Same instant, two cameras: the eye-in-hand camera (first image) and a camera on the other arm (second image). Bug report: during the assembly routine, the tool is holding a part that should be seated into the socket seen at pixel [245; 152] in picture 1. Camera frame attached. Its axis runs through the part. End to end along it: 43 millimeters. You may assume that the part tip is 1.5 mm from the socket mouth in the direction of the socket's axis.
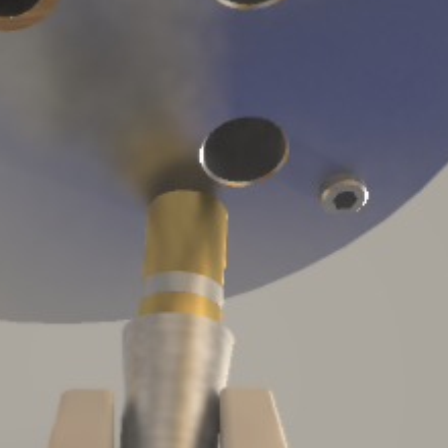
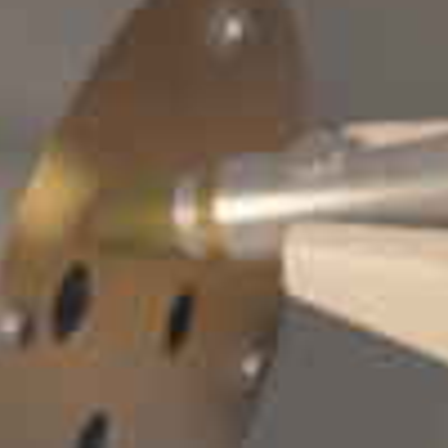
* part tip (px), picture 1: (187, 210)
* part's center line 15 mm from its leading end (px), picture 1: (178, 333)
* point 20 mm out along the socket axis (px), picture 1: (279, 284)
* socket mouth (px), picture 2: (73, 302)
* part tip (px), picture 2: (107, 223)
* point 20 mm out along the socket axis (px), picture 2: (238, 352)
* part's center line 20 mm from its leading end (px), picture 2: (279, 205)
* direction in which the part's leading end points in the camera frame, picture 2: [-0.90, 0.01, 0.44]
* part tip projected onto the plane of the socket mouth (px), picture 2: (95, 220)
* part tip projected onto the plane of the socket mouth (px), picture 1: (186, 201)

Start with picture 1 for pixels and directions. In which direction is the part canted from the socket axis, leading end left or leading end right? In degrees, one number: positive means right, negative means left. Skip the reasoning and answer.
14

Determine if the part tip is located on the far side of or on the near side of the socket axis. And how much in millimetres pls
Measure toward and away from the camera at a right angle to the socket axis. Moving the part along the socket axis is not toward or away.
5.2 mm to the far side

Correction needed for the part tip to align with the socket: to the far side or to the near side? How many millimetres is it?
5.2 mm to the near side

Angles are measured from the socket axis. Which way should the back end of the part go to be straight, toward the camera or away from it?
Toward the camera, by 15°.

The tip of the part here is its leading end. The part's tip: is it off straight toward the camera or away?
Toward, by 15°.

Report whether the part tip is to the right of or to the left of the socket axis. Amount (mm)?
7.5 mm left

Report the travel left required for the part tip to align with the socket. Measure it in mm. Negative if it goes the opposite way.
-7.5

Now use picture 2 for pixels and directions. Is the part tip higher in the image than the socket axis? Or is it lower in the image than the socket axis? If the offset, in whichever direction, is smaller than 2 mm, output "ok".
higher

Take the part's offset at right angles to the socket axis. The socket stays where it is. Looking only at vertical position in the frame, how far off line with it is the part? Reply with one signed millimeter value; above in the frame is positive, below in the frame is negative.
+9.1 mm
